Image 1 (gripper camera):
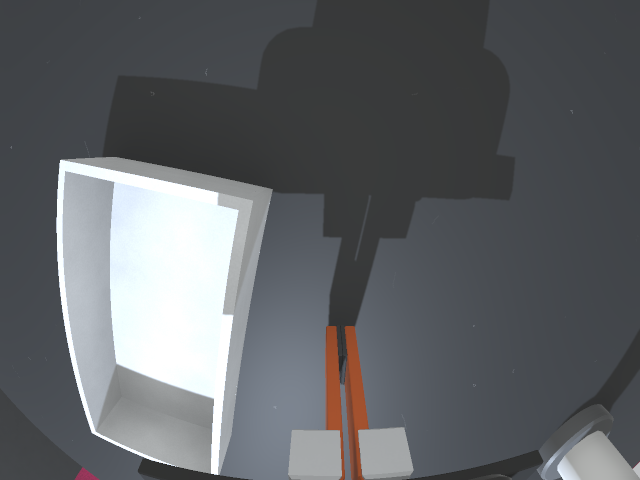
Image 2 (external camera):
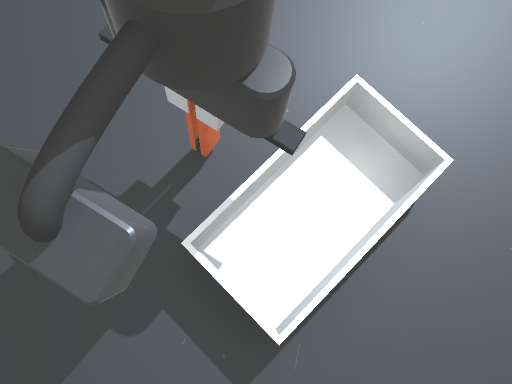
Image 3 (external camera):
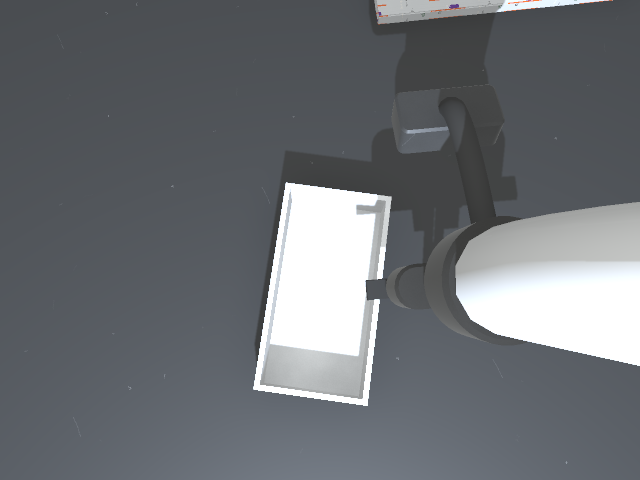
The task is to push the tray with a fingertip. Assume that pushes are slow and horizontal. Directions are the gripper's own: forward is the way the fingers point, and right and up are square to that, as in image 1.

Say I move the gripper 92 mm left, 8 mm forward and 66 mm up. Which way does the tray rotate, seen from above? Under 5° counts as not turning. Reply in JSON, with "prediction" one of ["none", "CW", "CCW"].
{"prediction": "CCW"}
